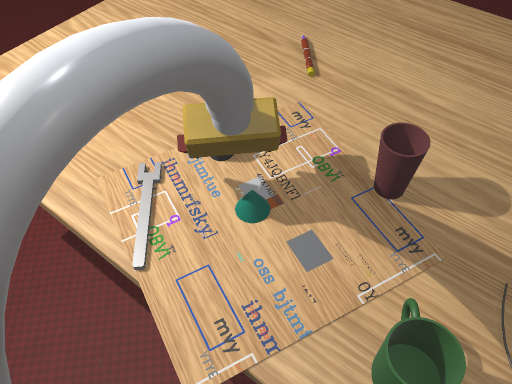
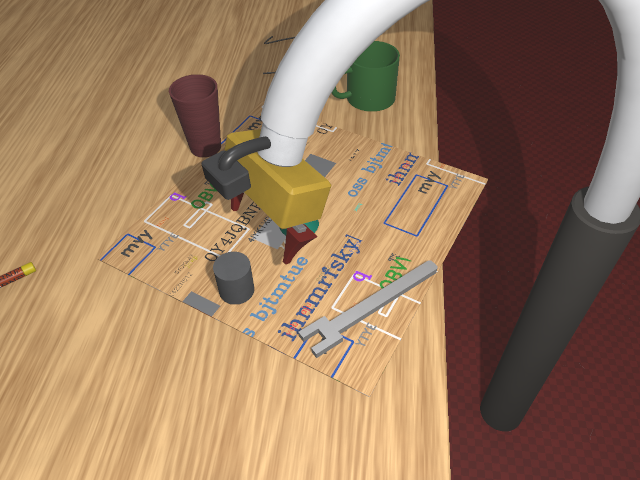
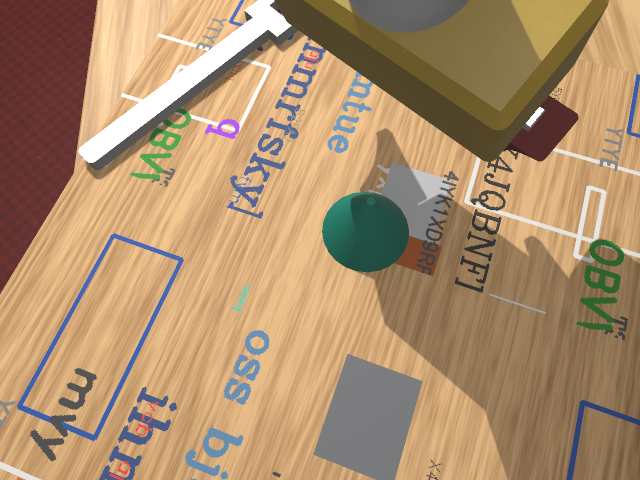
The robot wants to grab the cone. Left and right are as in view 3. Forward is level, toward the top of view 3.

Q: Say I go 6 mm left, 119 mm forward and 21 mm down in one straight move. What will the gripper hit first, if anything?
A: The cylinder
